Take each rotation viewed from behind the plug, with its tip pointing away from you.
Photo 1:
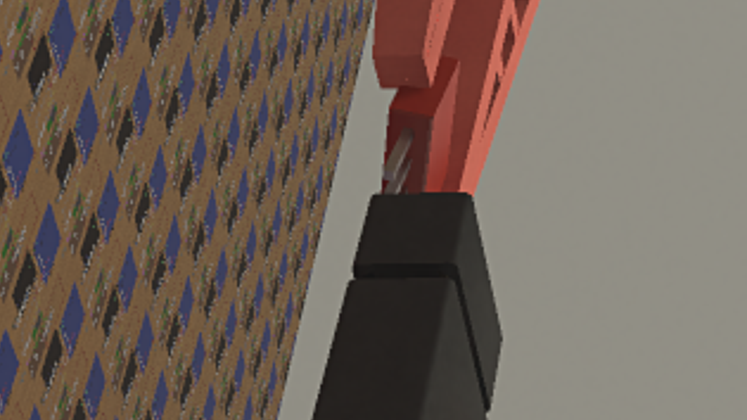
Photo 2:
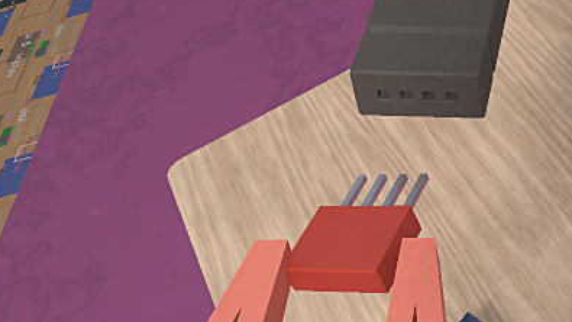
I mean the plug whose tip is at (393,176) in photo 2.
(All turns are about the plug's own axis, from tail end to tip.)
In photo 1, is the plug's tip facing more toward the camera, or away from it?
toward
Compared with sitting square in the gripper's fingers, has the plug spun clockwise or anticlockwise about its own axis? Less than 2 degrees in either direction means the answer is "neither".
anticlockwise
